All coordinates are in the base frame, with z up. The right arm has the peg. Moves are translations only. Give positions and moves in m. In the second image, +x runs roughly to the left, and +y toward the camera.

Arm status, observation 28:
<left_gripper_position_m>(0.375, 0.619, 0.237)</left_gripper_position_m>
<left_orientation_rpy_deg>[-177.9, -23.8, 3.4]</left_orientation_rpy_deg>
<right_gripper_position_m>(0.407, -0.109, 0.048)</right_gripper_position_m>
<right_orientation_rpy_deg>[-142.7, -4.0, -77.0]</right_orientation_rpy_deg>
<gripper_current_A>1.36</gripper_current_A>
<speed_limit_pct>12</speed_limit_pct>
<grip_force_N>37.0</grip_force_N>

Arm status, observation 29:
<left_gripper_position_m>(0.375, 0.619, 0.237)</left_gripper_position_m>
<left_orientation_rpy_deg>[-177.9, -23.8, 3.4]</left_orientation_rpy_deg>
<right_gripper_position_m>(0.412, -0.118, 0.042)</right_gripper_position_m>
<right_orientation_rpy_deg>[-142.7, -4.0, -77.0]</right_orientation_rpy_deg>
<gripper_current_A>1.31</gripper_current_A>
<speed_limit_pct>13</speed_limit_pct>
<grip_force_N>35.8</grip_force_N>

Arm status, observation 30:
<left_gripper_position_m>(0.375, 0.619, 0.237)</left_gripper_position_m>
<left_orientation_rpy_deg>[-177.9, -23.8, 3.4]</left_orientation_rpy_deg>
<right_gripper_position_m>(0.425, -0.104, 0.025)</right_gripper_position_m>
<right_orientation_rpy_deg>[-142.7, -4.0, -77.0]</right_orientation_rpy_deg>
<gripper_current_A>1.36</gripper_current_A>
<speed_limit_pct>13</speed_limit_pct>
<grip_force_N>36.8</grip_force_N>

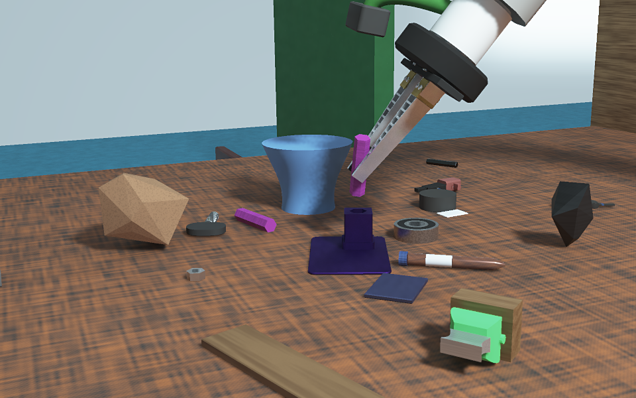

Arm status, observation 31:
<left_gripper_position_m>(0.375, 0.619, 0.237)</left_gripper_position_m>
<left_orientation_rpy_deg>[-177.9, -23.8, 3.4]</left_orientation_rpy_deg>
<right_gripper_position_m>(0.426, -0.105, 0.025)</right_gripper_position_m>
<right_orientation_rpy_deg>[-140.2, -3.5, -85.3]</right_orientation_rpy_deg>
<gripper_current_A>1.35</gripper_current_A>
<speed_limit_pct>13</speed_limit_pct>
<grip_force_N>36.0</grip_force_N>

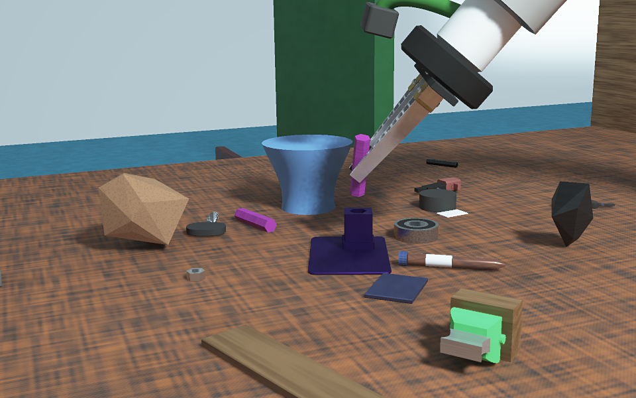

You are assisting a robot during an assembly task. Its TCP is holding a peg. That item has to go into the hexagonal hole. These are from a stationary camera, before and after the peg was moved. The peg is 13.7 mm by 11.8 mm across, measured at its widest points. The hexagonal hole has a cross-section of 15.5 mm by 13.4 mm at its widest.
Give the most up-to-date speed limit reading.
13%
